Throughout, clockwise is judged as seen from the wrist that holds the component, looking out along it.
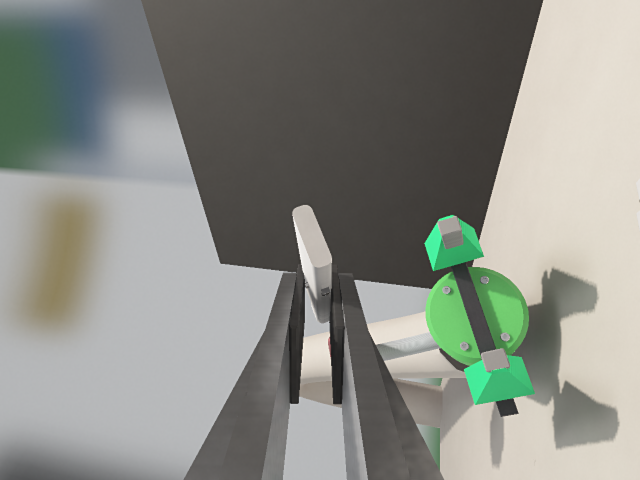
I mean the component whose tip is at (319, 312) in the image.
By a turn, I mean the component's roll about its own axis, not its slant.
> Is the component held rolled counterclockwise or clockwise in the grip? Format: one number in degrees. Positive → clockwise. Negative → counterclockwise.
-21
